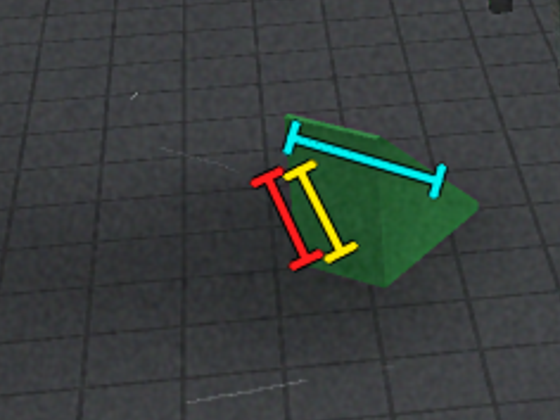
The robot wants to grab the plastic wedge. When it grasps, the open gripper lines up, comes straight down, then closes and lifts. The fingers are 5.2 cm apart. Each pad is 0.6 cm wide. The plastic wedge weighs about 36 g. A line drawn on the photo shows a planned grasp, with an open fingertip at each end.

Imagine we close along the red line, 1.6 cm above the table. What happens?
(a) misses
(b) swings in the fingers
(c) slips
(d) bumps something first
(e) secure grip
c
